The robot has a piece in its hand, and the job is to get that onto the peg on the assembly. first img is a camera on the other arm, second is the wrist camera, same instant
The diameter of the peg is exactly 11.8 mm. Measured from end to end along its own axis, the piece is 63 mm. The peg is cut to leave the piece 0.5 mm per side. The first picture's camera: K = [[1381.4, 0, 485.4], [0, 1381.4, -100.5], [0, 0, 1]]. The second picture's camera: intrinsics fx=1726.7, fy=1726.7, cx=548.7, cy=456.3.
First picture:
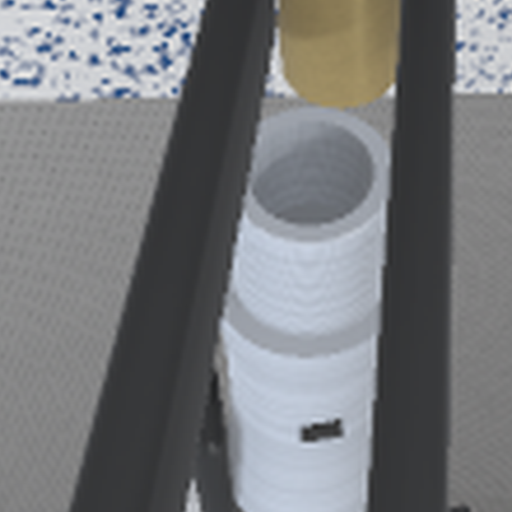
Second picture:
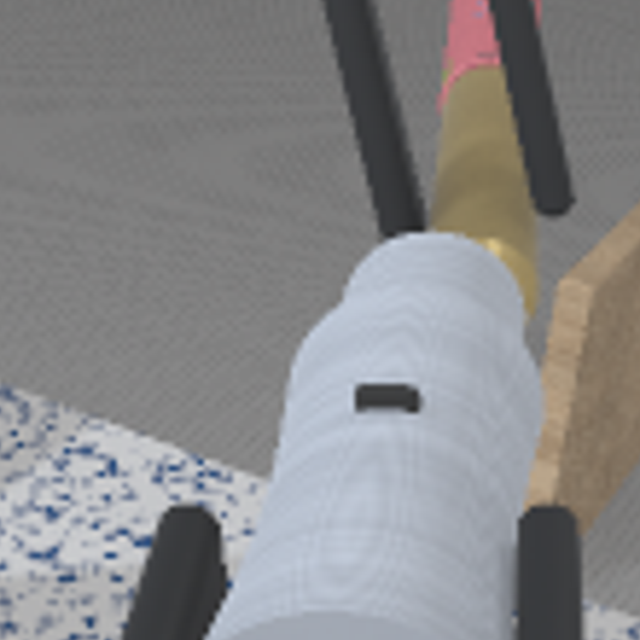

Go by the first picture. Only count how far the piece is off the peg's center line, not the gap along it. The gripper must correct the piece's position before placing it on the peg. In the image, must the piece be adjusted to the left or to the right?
To the right
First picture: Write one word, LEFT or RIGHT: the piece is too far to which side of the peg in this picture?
LEFT
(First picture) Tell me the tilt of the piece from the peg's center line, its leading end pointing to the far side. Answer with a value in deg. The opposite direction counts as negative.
2
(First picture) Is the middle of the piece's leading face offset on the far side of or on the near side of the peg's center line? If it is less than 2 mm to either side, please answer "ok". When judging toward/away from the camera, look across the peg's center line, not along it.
near side
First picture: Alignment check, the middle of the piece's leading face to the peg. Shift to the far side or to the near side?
far side
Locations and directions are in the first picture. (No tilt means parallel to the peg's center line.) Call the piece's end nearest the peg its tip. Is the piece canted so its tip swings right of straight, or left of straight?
Right
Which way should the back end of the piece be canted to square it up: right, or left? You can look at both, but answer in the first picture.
It should be canted right.
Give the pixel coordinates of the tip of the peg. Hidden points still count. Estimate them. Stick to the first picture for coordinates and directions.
(342, 69)
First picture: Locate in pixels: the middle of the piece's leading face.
(311, 171)
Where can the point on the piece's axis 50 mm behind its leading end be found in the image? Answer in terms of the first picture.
(309, 407)
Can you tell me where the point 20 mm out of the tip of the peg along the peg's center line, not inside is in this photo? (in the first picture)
(345, 182)
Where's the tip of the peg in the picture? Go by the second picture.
(480, 299)
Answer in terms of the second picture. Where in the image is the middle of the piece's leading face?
(434, 314)
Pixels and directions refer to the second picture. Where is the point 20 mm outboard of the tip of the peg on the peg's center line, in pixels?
(474, 401)
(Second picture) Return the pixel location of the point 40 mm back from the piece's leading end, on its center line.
(386, 550)
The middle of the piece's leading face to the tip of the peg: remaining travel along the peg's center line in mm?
10.8 mm
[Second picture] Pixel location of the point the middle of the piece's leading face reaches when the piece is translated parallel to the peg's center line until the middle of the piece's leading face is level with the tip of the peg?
(440, 263)
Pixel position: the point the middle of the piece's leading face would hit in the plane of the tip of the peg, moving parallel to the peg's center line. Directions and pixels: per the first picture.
(307, 108)
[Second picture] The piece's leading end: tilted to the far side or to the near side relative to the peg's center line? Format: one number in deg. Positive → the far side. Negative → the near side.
2
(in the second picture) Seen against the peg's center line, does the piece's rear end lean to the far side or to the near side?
near side
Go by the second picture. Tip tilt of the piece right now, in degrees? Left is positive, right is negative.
-3°
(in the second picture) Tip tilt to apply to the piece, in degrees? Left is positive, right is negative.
+3°
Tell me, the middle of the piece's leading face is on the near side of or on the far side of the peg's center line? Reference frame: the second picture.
near side
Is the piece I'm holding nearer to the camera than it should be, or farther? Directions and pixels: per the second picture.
It's nearer than it should be.
